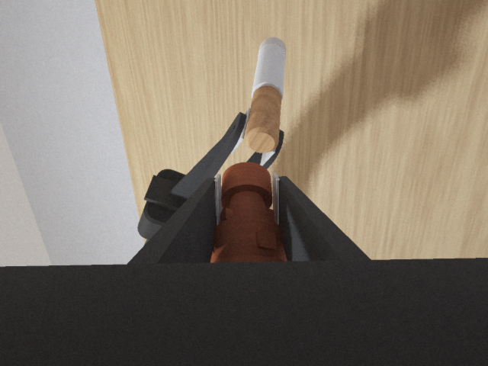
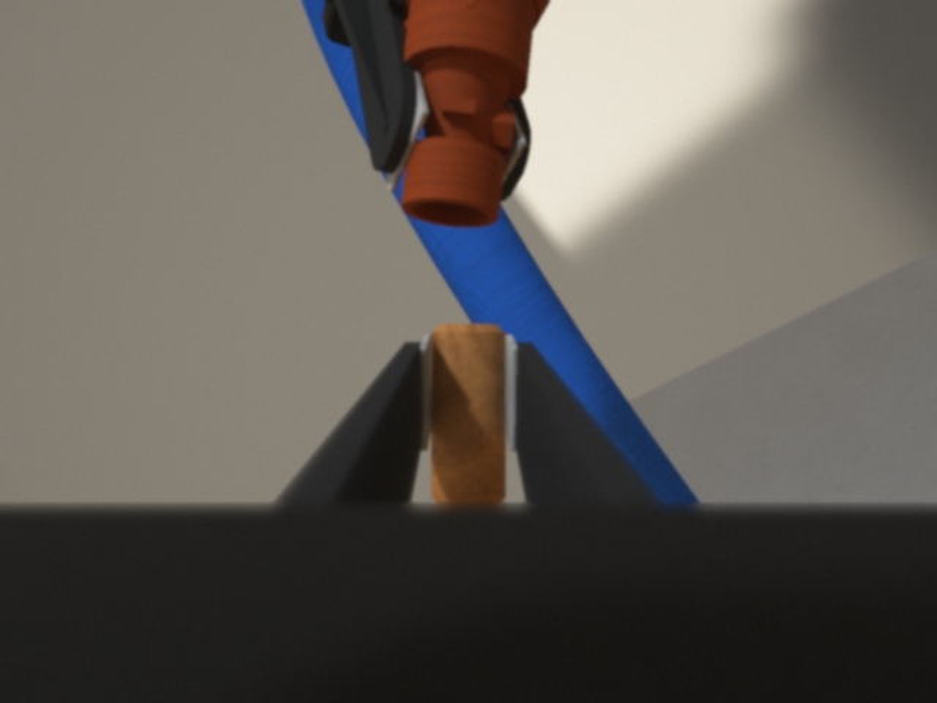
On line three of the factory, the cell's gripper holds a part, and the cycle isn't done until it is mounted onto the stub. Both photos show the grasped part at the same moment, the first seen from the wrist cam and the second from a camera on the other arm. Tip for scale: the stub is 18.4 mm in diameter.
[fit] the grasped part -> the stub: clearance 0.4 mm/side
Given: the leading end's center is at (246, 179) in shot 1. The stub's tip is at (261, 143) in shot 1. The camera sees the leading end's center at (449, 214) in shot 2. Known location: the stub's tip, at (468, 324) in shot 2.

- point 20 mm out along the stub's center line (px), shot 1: (258, 169)
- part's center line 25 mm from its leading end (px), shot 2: (460, 115)
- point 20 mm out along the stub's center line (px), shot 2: (468, 244)
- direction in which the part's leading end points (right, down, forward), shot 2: [-0.11, 0.99, -0.06]
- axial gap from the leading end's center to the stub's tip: 27 mm
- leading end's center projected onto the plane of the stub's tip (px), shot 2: (449, 324)
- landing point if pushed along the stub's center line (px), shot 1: (251, 143)
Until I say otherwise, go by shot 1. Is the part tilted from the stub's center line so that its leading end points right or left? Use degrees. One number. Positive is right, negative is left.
-7.0
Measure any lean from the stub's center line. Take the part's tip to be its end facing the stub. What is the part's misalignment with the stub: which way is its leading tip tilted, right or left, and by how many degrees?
Left, 7.0 degrees
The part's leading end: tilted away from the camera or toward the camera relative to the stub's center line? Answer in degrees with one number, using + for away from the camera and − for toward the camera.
0.9
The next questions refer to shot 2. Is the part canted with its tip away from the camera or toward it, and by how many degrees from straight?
Tip toward the camera, 3.2°
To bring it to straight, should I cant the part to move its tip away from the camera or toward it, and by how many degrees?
Tip away from the camera, 3.2°
